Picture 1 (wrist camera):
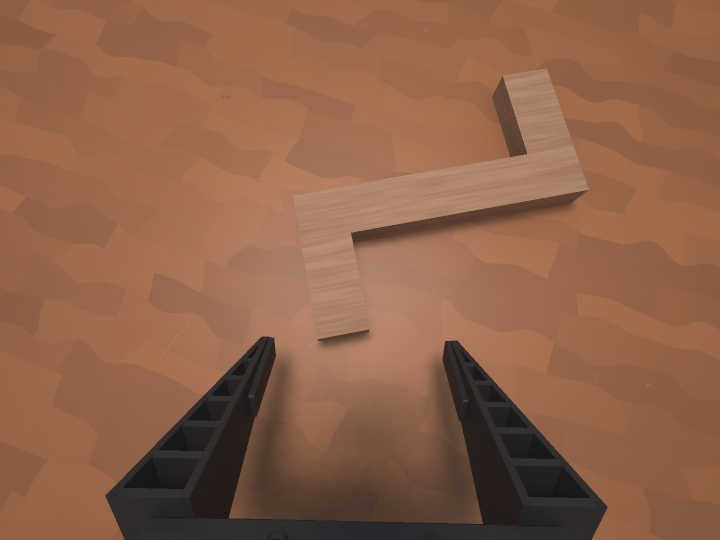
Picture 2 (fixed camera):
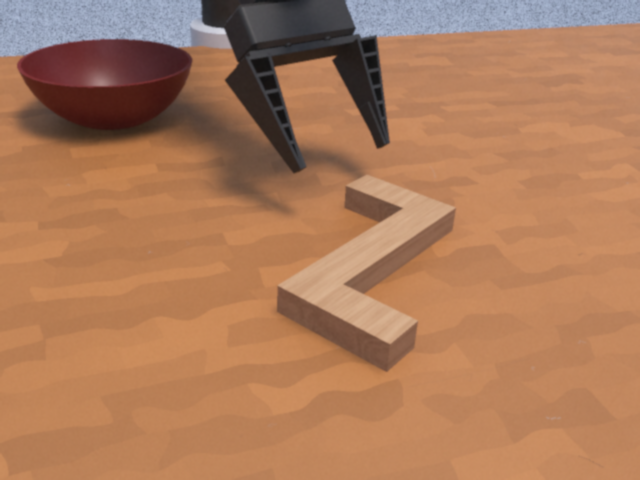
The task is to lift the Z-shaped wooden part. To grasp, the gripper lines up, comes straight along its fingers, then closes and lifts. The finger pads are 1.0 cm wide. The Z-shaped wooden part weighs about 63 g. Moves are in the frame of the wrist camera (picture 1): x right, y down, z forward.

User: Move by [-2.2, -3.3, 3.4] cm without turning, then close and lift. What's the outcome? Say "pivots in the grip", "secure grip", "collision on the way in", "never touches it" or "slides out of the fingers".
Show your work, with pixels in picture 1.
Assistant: Open fingertips: [246, 267] and [385, 270]
Their height above the table: 0.8 cm
Way in: clear.
The fingers overlap it by 1.7 cm from their tips.
Width at the pads: 2.7 cm
Once gripped, the pads press on it about 5° from head-on.
Weight: about 63 g
Center of mass: [438, 199]
The pads can hold that.
Answer: secure grip

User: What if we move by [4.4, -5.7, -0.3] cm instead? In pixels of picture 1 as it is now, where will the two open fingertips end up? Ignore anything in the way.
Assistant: [381, 207] and [553, 211]

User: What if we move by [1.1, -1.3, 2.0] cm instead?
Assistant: [309, 310] and [458, 314]

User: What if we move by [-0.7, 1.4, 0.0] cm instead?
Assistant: [258, 380] and [426, 384]

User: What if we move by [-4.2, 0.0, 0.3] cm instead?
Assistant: [176, 344] and [341, 348]
